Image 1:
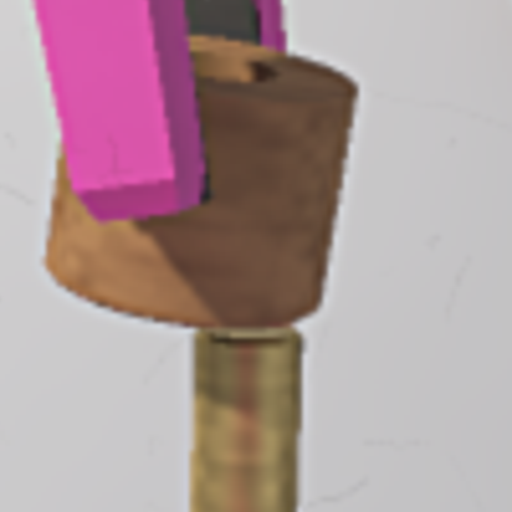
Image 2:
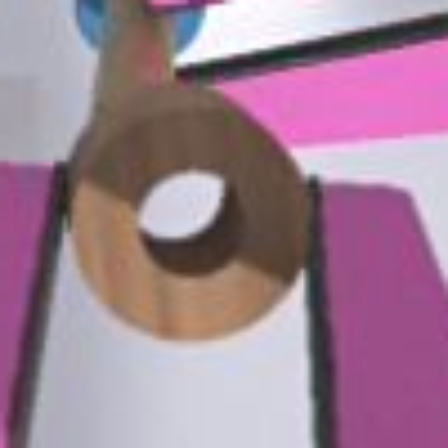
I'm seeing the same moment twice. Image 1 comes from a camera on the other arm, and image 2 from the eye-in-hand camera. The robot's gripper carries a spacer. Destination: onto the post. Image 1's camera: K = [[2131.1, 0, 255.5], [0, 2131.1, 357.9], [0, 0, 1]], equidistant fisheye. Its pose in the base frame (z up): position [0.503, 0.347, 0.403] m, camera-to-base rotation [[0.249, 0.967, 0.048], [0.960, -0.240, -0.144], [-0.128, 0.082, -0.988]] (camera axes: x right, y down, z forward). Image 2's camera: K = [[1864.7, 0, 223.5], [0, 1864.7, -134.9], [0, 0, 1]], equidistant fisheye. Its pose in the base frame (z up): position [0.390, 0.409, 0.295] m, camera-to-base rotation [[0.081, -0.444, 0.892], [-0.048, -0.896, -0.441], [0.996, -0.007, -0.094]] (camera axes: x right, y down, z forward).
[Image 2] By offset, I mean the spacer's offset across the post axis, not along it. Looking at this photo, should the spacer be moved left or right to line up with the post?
It should be moved left.

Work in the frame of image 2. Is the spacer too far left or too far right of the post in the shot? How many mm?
Right, 3.4 mm

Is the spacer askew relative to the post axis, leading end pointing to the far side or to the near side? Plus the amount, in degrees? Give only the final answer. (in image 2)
8.6° to the far side

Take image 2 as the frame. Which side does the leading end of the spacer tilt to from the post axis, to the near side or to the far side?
far side

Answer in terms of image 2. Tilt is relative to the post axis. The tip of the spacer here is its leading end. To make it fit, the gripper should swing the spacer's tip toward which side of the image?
Right

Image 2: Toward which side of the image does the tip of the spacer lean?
Left

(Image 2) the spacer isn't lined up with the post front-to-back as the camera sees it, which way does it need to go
forward, toward the camera

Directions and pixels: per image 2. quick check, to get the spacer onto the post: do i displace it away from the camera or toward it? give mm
toward the camera, 3.4 mm
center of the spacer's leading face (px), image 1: (182, 283)
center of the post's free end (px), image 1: (248, 328)
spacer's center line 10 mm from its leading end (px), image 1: (207, 122)
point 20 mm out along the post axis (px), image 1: (257, 1)
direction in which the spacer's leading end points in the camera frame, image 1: [-0.15, 0.93, 0.32]
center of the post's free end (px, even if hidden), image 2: (130, 133)
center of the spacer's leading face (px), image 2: (172, 189)
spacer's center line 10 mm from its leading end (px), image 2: (187, 216)
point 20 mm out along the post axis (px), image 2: (123, 222)
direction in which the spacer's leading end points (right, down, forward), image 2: [-0.13, -0.02, 0.99]
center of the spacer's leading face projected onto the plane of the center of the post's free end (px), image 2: (172, 176)
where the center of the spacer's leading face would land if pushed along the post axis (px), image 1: (181, 334)

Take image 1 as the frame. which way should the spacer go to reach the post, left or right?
right

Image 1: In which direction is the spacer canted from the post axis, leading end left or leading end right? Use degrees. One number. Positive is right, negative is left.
-7.1
